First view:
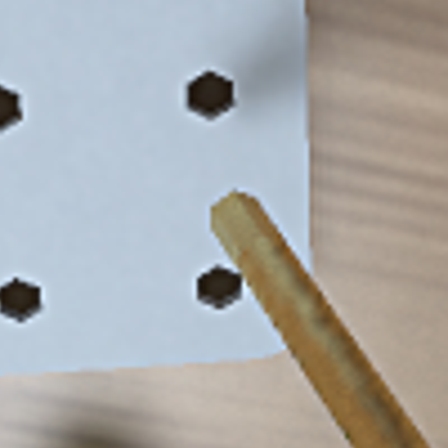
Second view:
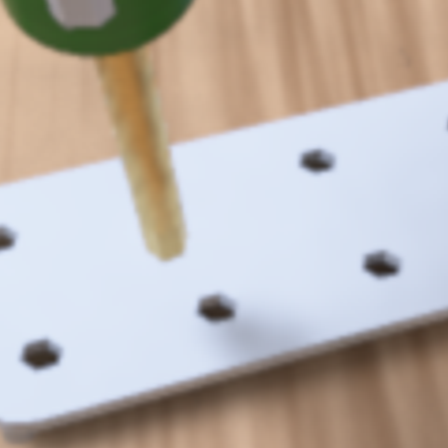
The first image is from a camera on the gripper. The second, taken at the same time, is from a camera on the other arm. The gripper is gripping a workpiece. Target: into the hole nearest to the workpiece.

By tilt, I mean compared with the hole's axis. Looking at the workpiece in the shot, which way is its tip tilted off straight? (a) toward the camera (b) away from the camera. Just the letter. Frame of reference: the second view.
b
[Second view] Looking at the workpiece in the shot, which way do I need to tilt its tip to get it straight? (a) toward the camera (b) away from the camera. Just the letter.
a
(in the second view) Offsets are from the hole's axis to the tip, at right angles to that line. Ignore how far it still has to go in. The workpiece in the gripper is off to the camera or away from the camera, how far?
To the camera, 3.7 mm.
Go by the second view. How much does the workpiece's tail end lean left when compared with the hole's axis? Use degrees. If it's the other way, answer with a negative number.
4
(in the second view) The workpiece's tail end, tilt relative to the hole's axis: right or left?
left
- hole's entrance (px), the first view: [210, 95]
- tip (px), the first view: [231, 210]
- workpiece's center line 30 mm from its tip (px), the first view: [337, 368]
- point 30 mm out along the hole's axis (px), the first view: [222, 200]
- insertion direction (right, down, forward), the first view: [-0.15, -0.43, 0.89]
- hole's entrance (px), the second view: [216, 307]
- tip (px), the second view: [167, 244]
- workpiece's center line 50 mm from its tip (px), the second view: [119, 47]
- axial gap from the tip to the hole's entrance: 17.3 mm
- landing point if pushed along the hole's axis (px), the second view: [172, 326]
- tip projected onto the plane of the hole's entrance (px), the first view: [223, 150]
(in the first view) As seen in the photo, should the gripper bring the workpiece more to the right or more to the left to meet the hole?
It should bring it more to the left.
